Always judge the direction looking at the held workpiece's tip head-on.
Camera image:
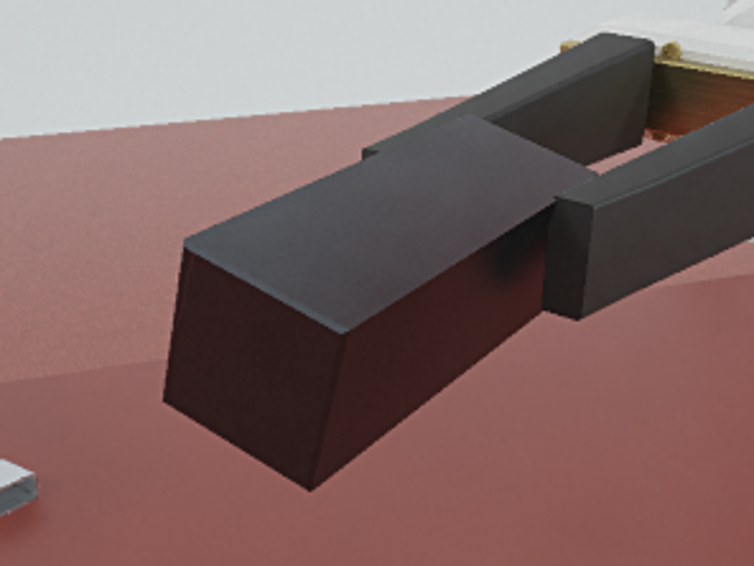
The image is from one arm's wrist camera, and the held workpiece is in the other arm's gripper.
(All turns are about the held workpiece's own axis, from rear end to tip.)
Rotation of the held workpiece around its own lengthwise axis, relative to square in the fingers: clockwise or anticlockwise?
clockwise

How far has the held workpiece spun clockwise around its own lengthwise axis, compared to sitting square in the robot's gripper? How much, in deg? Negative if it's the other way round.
13
